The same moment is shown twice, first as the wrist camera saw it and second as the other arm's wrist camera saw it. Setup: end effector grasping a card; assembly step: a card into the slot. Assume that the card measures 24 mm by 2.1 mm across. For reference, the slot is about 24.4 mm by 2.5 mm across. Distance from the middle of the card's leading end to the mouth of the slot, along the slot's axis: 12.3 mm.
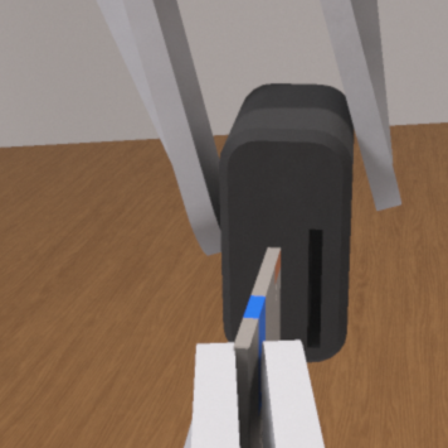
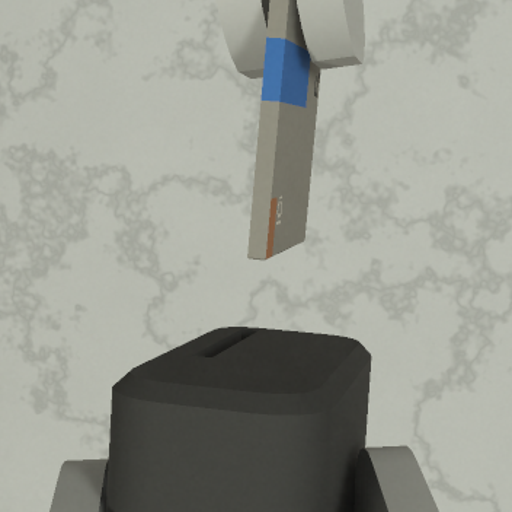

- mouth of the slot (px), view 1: (314, 290)
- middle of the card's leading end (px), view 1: (274, 313)
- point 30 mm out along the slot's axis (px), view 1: (304, 388)
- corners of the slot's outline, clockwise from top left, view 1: (308, 229), (322, 229), (320, 348), (307, 347)
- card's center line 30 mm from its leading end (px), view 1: (244, 417)
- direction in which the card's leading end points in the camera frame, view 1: [0.14, -0.33, 0.93]
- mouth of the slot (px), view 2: (228, 342)
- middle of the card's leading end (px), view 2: (278, 249)
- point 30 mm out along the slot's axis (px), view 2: (242, 103)
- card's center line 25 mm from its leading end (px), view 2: (297, 42)
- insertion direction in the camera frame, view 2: [-0.06, 1.00, 0.07]
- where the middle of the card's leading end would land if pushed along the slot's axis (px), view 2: (272, 349)
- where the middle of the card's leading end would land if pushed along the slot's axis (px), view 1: (280, 278)

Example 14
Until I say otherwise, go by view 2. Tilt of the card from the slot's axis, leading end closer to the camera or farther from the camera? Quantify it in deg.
farther, 3°

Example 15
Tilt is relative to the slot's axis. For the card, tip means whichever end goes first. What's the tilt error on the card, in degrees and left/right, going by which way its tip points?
2° left

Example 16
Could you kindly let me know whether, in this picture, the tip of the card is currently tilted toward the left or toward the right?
The tip is tilted toward the left.

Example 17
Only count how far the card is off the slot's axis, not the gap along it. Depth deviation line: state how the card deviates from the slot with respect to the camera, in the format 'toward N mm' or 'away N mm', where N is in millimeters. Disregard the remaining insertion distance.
toward 3.5 mm

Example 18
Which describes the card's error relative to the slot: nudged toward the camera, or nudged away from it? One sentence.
It's nudged toward the camera.
